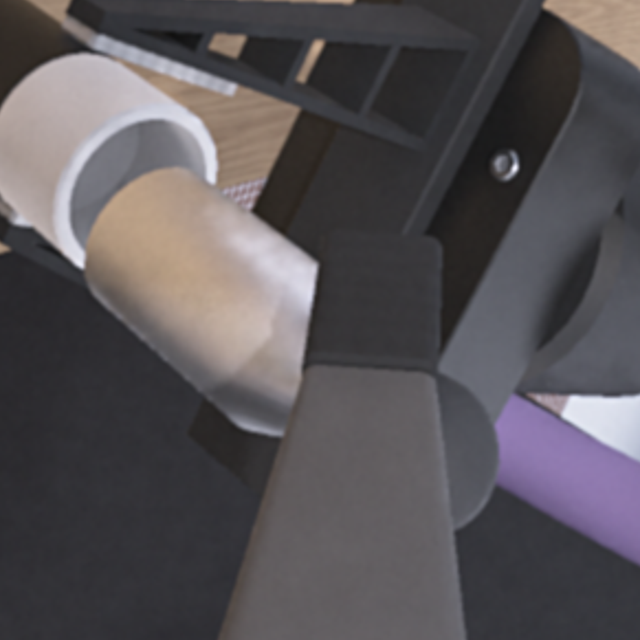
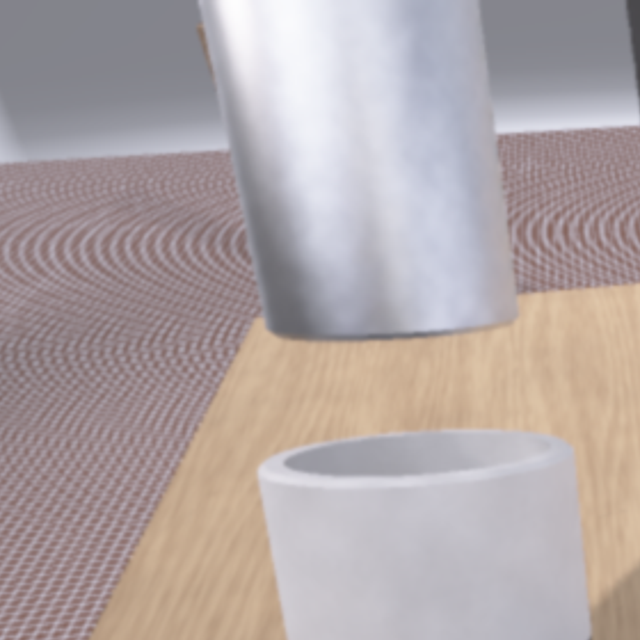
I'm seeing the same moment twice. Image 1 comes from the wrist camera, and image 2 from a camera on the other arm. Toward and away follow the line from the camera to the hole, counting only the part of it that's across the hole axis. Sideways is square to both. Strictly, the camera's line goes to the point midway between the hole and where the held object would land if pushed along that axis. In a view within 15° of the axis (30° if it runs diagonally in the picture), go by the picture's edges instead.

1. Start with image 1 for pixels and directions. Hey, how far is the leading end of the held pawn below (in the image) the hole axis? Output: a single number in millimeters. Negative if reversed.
+3.1

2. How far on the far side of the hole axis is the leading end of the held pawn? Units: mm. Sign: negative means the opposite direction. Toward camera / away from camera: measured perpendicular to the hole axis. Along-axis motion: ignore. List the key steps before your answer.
Image 1: leading end at (151, 238), hole at (140, 193)
Image 2: leading end at (398, 328), hole at (422, 452)
Let g be the gap along the axis, d the offset away from image 1's camera, and s the offset downward in image 1
s ≈ 3.1 mm
In image 1 it looks 3.9 mm out along the axis: 0.68 g + 0.73 d - 0.01 s = 3.9
In image 2 it looks 9.2 mm out along the axis: 0.99 g - 0.12 d + 0.11 s = 9.2
Solving: g = 8.6 mm, d = -2.7 mm
Final answer: -2.7

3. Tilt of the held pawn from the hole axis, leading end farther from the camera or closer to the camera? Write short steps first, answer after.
Leading end at (151, 238)
30 mm back along its center line: (331, 386)
If it were straight, that would be at (327, 381)
The difference has a component of 6.6 px farther from the camera
At about 6.21 px/mm, that's 6.6 / 6.21 = 1.1 mm
Its rear end leans asin(1.1 / 30) = 2° that way, so its leading end points closer to the camera
Final answer: Closer
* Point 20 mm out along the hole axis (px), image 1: (245, 276)
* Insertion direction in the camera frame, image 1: [-0.65, -0.48, 0.58]
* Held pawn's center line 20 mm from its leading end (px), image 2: (348, 28)
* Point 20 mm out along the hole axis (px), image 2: (382, 161)
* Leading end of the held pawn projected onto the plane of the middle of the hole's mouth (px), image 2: (414, 443)
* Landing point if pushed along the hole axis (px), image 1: (108, 203)

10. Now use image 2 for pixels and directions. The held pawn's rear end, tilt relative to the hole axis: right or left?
Left

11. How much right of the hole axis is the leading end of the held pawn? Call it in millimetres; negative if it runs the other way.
-0.4
